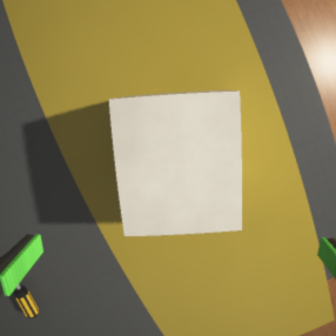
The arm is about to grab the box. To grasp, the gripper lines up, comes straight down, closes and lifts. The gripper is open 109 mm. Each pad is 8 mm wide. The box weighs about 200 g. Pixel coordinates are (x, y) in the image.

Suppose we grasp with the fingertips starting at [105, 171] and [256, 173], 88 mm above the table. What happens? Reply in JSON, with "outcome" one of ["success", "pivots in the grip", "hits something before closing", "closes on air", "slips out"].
{"outcome": "closes on air"}
